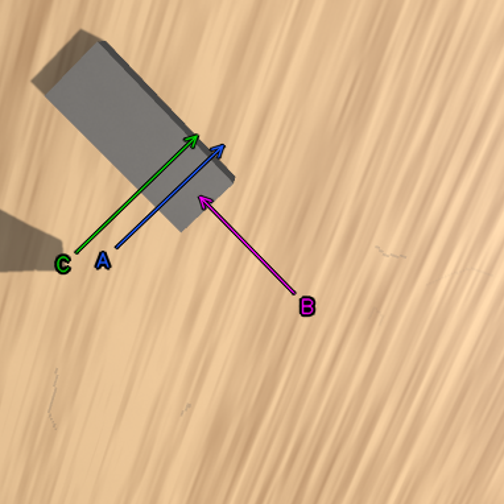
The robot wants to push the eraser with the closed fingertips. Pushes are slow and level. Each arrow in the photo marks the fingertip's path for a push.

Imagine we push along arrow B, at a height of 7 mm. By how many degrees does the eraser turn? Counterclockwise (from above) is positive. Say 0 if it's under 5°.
0
